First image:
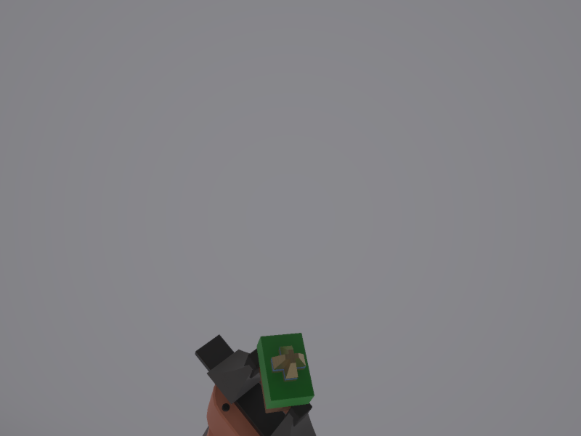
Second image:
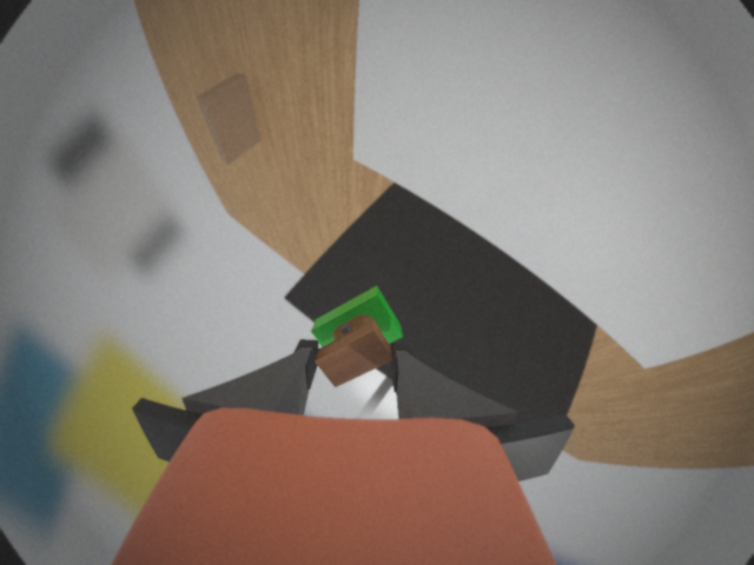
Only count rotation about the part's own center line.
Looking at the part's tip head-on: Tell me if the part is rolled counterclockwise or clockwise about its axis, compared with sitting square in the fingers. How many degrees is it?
Clockwise, 32°

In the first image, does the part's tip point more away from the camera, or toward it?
Toward
